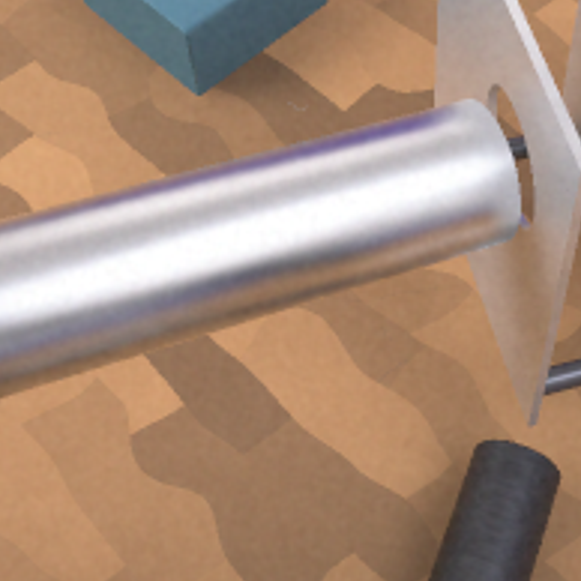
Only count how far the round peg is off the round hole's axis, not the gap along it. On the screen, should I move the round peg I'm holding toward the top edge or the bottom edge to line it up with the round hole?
top
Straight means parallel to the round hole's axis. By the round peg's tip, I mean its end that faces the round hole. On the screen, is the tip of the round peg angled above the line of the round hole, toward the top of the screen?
Yes
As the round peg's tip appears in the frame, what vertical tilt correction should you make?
Tip tilted down
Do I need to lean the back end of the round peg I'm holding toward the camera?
No.
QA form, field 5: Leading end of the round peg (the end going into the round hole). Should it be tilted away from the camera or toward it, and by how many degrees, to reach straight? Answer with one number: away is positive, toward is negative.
-10.3°
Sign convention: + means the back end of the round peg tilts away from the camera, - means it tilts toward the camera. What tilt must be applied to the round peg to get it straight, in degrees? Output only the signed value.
+10.3
